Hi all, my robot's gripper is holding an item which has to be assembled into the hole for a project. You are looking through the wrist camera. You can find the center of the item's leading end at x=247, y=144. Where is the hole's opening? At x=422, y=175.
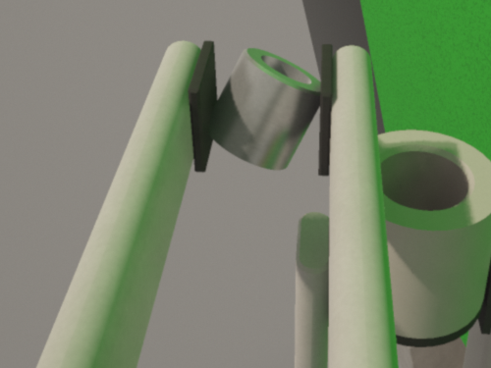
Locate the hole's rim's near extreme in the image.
x=426, y=207
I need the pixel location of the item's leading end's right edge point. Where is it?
x=287, y=165
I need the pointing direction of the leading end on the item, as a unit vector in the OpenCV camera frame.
[-0.46, 0.88, 0.12]
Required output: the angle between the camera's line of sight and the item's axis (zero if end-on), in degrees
71
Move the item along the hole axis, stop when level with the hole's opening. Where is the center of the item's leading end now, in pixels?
x=247, y=173
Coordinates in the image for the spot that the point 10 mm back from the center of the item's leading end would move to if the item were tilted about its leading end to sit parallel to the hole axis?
x=245, y=99
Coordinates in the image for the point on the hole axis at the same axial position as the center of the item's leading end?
x=425, y=146
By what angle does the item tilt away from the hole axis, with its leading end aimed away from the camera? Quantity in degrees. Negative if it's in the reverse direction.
-19
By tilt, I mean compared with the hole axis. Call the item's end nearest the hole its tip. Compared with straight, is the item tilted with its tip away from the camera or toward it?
It's tilted with its tip toward the camera.
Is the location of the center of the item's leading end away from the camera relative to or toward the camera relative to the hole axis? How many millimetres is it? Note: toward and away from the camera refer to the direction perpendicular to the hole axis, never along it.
1.9 mm toward
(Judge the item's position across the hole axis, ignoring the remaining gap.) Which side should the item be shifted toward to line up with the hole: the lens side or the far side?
the far side
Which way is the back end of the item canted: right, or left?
It's canted right.
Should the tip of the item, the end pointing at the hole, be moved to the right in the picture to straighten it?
Yes
